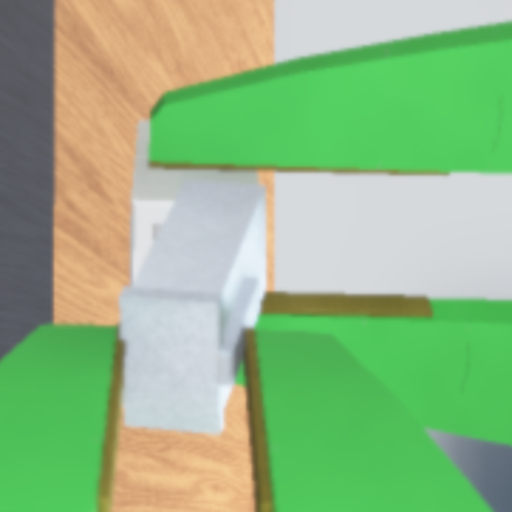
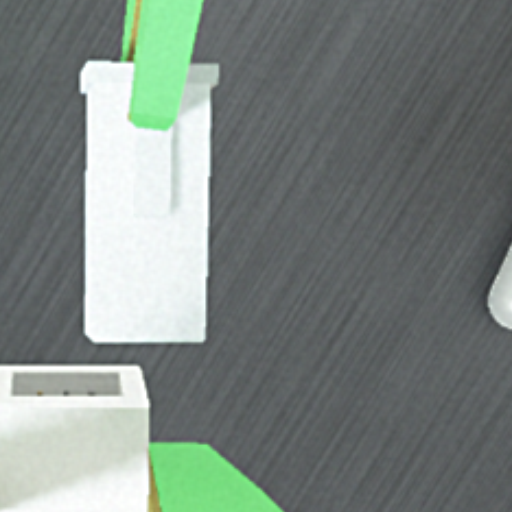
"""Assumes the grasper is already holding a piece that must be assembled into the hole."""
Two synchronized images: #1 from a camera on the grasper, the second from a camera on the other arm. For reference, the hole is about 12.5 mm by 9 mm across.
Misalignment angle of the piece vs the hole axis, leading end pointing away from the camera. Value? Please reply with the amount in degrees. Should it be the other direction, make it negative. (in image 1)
1.1
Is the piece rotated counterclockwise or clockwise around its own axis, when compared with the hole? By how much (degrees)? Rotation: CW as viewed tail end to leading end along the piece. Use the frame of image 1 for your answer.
counterclockwise, 3.1°
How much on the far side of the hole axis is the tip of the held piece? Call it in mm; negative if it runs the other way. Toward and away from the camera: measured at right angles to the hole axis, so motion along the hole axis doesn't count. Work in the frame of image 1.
-8.2
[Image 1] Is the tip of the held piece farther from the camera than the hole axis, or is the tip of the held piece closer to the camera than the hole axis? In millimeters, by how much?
closer, 8.2 mm
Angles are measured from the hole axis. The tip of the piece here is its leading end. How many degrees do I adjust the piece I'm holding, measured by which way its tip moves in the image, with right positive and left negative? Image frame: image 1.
-11.0°
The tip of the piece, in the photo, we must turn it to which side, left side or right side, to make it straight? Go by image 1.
left
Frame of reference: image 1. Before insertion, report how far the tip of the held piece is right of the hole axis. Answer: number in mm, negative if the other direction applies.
3.7
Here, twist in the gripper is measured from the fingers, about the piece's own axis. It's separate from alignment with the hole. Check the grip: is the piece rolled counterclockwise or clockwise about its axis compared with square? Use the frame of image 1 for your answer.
counterclockwise
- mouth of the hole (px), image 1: [193, 275]
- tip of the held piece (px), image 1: [226, 233]
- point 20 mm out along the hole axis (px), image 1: [192, 366]
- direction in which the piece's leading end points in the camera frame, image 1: [0.21, -0.43, 0.88]
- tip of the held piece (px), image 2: [143, 338]
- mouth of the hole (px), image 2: [66, 383]
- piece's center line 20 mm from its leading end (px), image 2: [146, 153]
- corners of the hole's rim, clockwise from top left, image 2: [12, 371], [119, 371], [123, 396], [9, 396]
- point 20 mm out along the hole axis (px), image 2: [66, 208]
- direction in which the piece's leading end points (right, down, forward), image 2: [-0.01, 0.99, 0.13]
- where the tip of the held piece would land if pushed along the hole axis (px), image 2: [142, 392]
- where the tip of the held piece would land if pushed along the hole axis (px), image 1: [225, 208]
